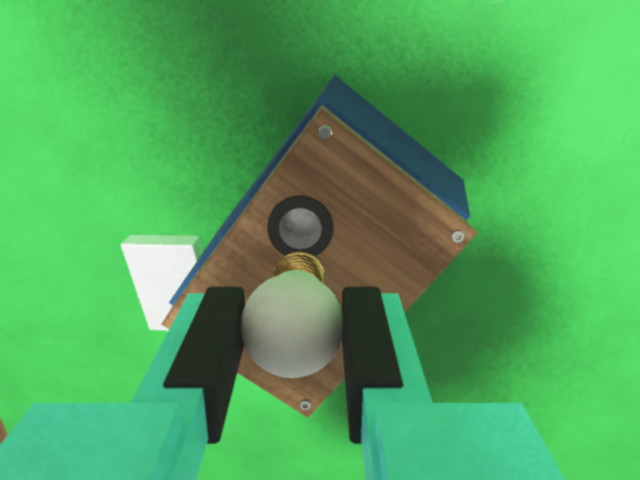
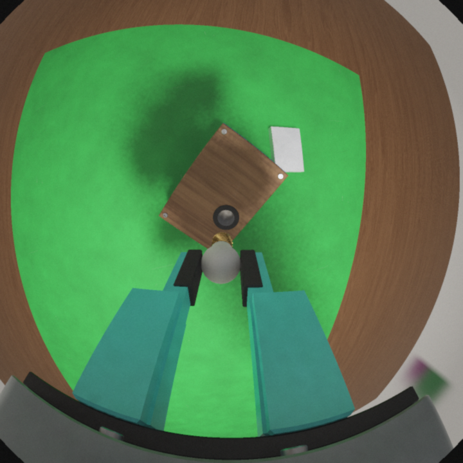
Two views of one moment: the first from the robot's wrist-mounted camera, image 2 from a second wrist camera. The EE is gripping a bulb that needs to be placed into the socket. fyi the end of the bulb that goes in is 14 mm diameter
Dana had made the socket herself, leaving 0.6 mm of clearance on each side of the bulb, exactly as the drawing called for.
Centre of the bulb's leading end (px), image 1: (299, 274)
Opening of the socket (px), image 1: (300, 228)
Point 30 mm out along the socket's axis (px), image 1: (296, 258)
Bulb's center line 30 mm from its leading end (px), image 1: (292, 327)
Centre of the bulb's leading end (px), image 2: (222, 240)
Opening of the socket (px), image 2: (226, 218)
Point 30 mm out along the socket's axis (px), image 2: (225, 231)
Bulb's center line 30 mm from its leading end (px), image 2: (220, 265)
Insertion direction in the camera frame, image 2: [0.00, -0.41, 0.91]
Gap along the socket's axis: 43.5 mm
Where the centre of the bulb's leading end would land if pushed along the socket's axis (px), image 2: (224, 218)
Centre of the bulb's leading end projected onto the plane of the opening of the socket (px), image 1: (304, 227)
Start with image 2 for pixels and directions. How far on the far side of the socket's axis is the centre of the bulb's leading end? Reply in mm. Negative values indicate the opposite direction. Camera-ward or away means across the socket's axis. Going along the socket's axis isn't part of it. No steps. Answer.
0.6
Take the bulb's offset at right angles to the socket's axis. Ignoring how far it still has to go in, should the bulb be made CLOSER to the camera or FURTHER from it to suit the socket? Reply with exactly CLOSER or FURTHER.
CLOSER
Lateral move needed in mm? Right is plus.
1.4 mm
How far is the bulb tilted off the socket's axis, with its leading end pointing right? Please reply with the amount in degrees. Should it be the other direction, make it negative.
-1
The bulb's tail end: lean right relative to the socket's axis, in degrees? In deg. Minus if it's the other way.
1
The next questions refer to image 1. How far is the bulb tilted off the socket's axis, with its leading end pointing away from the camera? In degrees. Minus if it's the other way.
0
